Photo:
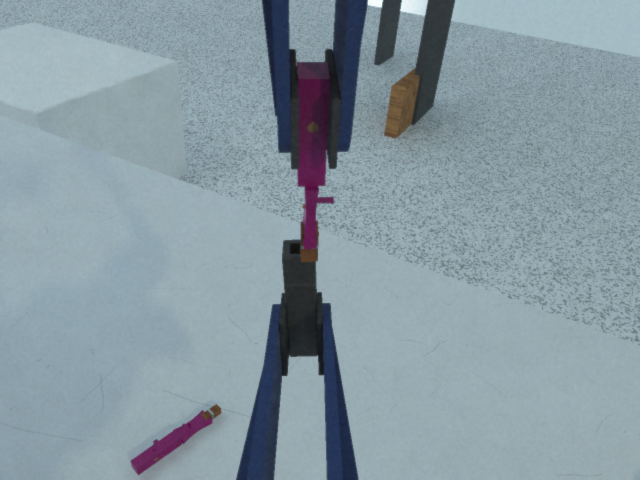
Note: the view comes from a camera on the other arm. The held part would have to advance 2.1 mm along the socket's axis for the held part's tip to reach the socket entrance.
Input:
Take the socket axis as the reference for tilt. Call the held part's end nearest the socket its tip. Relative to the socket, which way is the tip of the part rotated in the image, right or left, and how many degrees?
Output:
Left, 2 degrees
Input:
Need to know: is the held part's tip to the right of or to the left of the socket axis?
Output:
Right
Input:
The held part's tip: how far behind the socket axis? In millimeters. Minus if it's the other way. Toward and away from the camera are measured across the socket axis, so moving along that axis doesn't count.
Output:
-7
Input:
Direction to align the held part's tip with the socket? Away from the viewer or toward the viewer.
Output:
Away
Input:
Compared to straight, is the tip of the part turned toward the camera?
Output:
No
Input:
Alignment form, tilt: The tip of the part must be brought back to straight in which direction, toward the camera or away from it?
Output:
The tip must be brought back 12° toward the camera.
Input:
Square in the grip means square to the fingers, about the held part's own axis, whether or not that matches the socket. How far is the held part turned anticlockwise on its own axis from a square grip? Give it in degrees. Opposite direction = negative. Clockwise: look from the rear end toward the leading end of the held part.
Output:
0
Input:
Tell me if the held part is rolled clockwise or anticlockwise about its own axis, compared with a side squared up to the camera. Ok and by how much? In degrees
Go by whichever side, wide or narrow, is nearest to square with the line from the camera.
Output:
4° anticlockwise
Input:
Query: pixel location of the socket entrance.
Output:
(298, 248)
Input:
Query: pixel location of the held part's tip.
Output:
(308, 255)
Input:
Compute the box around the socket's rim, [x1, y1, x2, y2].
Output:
[290, 243, 307, 253]
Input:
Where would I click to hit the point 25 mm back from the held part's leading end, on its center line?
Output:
(310, 189)
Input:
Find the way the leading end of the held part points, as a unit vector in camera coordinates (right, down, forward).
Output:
[-0.03, 0.68, 0.73]
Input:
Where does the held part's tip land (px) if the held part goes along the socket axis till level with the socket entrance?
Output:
(309, 261)
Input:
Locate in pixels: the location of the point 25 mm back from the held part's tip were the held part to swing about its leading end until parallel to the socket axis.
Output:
(305, 178)
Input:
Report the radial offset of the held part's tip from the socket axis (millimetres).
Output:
7
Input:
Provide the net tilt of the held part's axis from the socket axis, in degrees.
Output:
12
